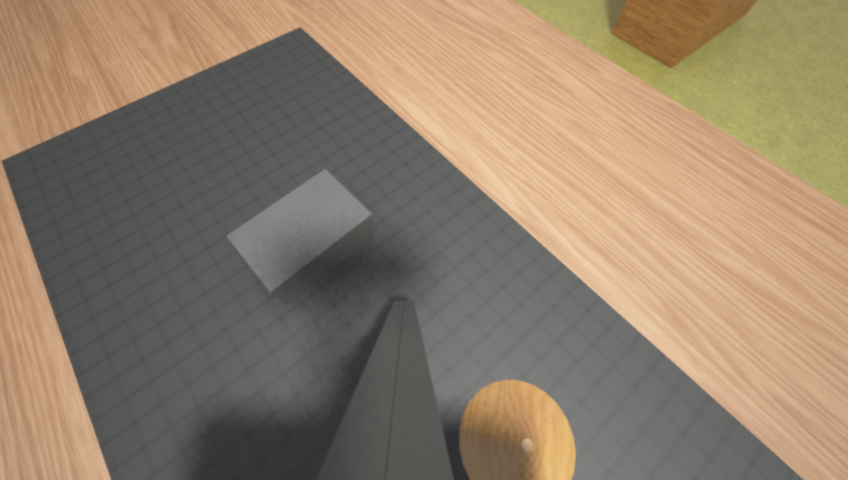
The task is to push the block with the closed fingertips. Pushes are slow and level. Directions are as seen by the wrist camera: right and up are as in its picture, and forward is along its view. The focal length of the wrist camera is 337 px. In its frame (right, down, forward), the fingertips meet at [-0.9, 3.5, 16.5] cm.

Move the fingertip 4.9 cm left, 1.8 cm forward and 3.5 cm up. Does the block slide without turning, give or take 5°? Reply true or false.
true

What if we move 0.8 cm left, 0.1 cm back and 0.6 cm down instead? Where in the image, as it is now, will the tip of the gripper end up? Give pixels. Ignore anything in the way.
[387, 325]
